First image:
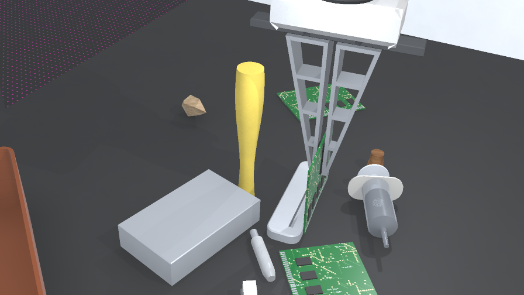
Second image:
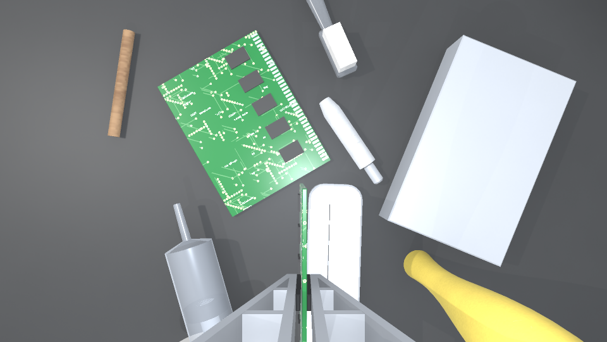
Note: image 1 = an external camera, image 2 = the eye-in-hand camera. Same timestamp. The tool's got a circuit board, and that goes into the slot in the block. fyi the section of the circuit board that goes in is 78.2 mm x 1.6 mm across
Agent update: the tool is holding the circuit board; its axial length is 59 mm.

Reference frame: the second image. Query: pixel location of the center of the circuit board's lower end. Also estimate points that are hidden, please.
(301, 263)
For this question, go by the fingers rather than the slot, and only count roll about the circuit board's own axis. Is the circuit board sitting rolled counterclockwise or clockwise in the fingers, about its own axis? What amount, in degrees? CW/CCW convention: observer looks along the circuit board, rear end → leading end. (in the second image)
0 degrees
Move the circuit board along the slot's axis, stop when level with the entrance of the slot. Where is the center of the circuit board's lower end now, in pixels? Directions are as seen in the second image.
(301, 260)
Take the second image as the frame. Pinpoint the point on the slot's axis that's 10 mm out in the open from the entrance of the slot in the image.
(325, 288)
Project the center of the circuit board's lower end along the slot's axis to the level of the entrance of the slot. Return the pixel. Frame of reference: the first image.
(315, 208)
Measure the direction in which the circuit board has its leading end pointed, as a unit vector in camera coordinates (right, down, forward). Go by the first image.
[-0.02, 0.82, 0.57]
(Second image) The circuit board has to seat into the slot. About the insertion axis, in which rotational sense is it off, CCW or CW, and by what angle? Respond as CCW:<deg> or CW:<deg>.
CCW:2
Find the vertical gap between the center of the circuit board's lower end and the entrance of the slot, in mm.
6 mm
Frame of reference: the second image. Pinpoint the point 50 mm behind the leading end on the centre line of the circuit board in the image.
(303, 295)
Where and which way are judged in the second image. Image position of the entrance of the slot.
(324, 283)
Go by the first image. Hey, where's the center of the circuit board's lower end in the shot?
(316, 202)
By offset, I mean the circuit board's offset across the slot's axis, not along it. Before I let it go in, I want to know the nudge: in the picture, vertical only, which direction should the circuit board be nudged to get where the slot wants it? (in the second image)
Down
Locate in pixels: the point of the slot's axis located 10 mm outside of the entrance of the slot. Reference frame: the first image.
(306, 187)
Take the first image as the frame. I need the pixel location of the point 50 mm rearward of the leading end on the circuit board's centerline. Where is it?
(321, 151)
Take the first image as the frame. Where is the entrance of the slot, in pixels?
(305, 196)
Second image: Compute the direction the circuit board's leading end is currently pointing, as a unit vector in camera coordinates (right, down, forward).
[-0.02, 0.00, 1.00]
